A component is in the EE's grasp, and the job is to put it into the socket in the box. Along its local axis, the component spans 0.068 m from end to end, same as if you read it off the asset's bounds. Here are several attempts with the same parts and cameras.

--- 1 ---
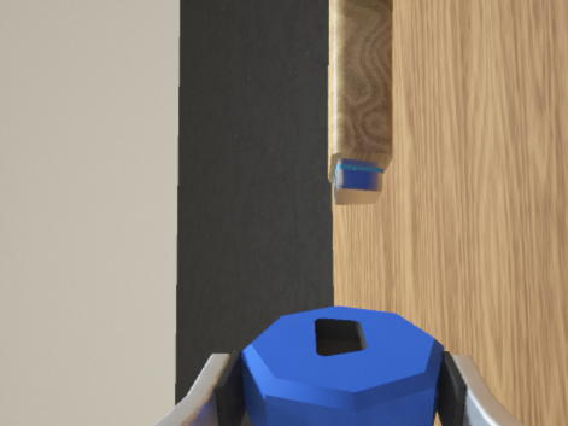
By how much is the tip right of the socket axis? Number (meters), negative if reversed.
+0.003

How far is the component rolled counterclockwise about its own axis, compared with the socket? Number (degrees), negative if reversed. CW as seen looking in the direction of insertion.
-2
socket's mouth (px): x=339, y=335
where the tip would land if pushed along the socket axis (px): x=354, y=327
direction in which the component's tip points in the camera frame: [0.00, 1.00, 0.00]

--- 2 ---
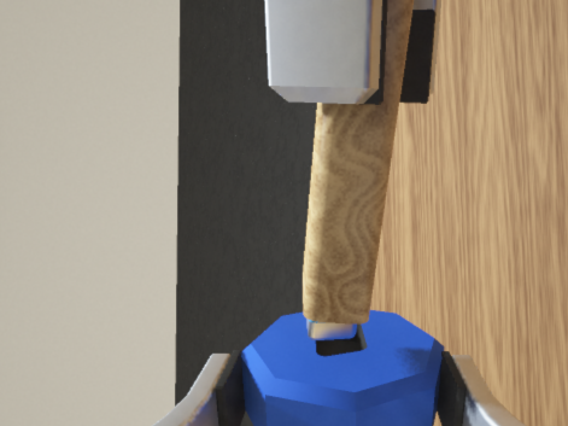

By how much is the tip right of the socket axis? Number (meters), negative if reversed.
-0.002

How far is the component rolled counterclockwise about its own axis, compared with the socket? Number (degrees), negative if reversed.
0
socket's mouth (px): x=339, y=335
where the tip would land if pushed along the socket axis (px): x=329, y=354
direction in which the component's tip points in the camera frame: [-0.12, 0.94, 0.33]
